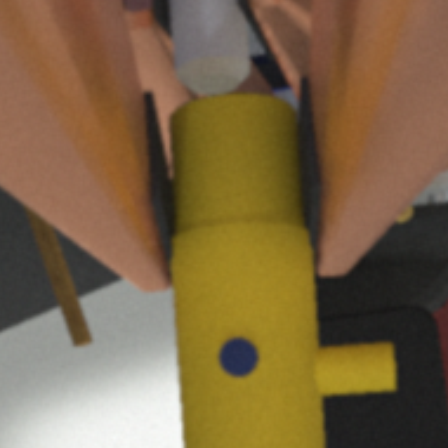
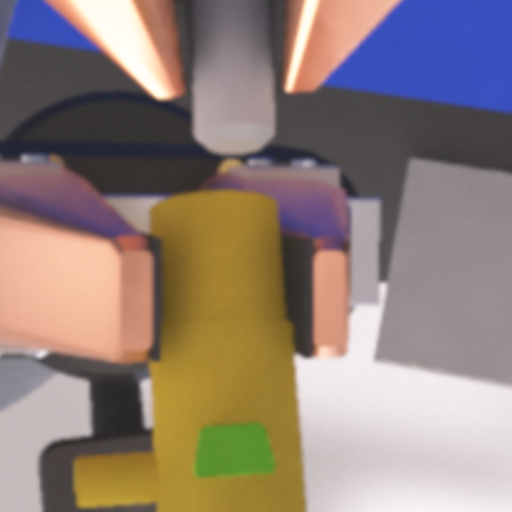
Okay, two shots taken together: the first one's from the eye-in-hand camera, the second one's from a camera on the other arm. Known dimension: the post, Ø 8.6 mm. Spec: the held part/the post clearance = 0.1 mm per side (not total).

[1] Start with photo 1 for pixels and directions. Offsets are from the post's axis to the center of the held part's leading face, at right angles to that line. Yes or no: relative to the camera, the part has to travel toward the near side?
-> No

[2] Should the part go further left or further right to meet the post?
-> left

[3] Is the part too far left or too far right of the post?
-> right

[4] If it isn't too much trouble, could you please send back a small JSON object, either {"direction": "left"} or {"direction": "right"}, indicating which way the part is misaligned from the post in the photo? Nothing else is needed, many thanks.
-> {"direction": "right"}

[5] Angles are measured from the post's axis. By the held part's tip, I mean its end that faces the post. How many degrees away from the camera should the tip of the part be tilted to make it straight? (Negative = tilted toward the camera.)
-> 2°

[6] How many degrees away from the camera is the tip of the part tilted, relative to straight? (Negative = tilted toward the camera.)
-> -2°

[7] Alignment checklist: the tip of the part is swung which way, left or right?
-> right
